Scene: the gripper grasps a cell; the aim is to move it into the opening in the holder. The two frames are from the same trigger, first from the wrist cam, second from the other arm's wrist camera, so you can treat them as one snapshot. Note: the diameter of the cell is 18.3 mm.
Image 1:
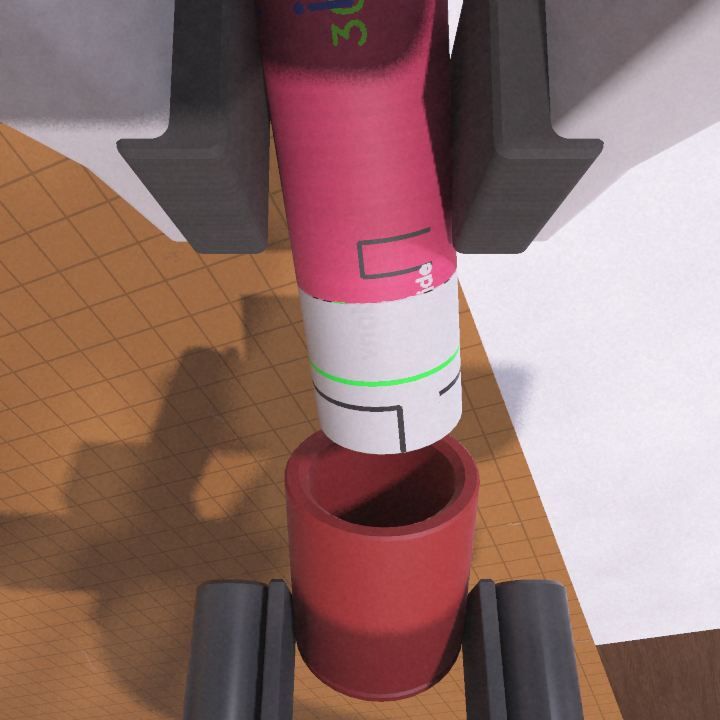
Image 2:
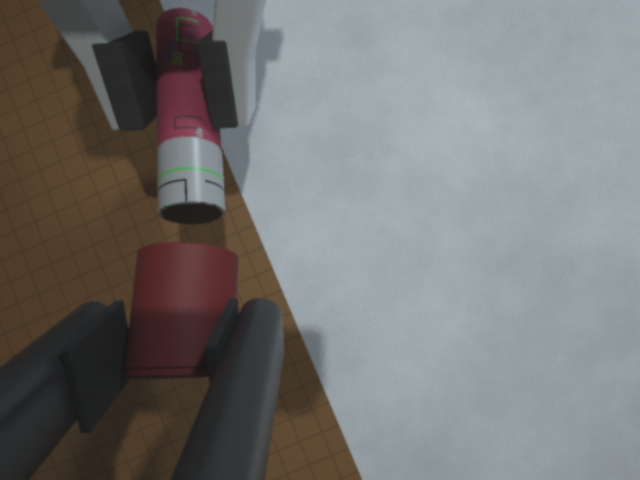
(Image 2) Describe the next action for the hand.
Swing the cell's back end 6 degrees right, pivoting on its tip. Shift the cell 3 mm farther from the camera. Then guide it straight in.

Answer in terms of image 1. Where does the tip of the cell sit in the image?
(390, 412)

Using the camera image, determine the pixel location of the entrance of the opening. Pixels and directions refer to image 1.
(381, 469)

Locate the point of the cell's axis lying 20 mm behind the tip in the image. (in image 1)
(375, 266)

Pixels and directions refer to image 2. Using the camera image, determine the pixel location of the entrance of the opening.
(189, 254)

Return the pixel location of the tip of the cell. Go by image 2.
(192, 214)

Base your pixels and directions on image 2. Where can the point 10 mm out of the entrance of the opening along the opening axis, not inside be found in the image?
(192, 221)

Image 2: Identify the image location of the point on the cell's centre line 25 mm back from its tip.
(189, 137)

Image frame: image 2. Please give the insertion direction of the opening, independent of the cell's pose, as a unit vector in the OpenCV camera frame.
[0.02, 0.96, -0.28]

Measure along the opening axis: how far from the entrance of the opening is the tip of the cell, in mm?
11 mm

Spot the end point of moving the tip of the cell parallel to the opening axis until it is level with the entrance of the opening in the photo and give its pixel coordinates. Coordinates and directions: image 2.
(189, 252)

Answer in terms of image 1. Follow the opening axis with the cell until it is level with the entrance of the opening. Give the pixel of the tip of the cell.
(388, 480)

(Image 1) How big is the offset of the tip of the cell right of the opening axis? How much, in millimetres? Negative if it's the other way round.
+1

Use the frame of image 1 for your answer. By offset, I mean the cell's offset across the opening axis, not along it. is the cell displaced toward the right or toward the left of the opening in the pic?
toward the right
